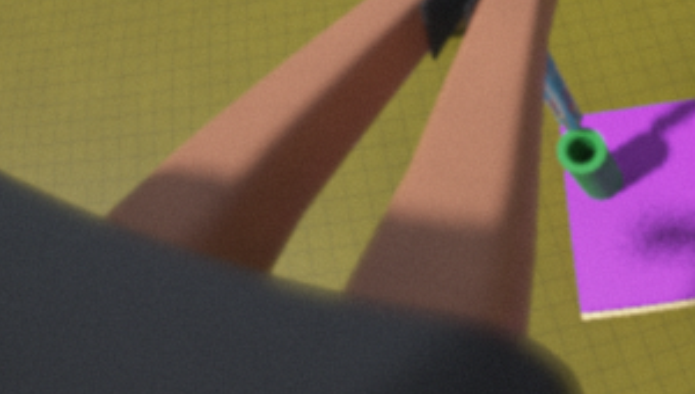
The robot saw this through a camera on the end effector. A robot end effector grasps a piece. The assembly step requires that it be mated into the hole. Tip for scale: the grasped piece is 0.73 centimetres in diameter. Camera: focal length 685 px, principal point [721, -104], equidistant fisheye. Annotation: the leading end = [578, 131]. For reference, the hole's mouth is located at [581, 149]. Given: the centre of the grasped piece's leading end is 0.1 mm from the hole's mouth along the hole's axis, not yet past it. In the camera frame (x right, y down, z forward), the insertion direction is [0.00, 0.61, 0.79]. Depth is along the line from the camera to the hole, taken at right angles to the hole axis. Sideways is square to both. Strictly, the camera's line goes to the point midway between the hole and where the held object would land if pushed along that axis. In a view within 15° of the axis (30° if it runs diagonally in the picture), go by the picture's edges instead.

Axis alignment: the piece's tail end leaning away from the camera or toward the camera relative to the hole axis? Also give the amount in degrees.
0.0°
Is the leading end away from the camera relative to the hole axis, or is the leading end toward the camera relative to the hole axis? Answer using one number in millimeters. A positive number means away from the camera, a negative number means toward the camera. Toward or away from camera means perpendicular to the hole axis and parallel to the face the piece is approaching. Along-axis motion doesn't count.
5.4
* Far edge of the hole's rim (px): [574, 137]
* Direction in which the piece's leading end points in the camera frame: [0.00, 0.61, 0.79]
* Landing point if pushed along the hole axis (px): [578, 131]
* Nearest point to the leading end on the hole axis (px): [581, 149]
